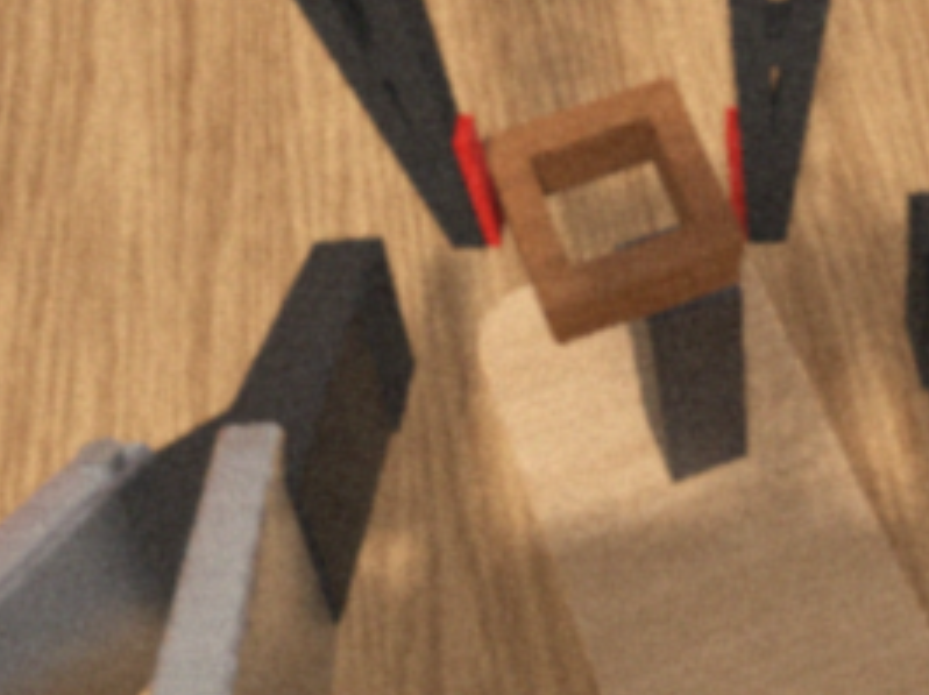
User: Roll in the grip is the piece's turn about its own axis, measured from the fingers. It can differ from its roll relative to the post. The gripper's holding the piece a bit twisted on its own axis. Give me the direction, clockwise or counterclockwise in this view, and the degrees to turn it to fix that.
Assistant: Clockwise, 23°

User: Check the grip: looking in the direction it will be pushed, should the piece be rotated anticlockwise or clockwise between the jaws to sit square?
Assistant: It should be rotated clockwise between the jaws.

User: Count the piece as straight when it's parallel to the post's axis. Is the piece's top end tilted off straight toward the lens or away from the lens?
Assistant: Toward the lens, 7 degrees.

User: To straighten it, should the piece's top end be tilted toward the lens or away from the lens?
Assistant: Away from the lens, 7 degrees.

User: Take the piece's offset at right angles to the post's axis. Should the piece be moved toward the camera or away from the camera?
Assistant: away from the camera

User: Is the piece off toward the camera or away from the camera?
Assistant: toward the camera

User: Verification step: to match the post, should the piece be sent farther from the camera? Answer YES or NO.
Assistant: YES

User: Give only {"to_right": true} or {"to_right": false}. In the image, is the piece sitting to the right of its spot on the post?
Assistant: {"to_right": false}

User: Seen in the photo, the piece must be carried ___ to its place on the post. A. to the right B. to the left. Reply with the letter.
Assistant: A
